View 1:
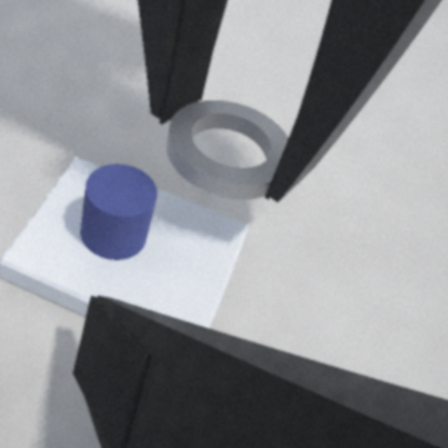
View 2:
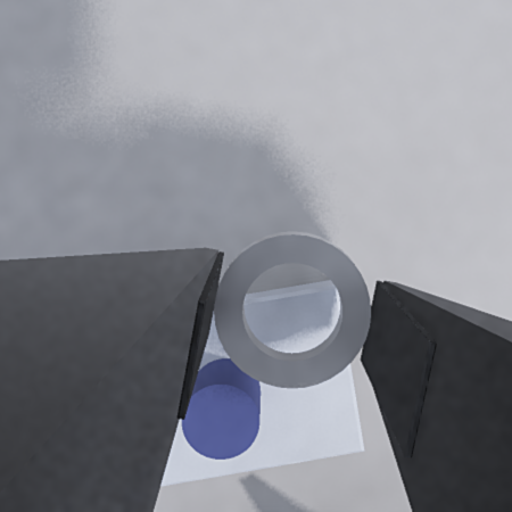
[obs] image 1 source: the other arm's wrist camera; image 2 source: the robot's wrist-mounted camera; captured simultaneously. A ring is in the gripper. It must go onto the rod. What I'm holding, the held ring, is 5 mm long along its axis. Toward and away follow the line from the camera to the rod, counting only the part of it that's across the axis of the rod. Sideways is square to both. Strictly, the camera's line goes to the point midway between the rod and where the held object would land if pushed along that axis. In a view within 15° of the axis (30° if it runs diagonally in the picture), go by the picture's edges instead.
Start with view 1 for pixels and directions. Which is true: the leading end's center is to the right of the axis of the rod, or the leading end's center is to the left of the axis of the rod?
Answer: right
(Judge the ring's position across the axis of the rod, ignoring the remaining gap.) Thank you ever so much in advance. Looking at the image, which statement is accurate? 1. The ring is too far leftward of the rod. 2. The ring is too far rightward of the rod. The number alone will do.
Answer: 2
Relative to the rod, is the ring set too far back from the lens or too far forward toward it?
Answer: Too far back from the lens, 20.4 mm.
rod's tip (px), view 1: [121, 189]
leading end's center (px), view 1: [227, 154]
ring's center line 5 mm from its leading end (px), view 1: [231, 140]
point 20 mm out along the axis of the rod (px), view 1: [132, 125]
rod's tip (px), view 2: [220, 422]
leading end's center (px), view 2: [292, 306]
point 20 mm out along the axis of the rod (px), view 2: [212, 469]
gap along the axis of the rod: 1.7 mm
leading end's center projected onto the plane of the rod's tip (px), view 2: [291, 304]
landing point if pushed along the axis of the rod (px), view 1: [226, 159]
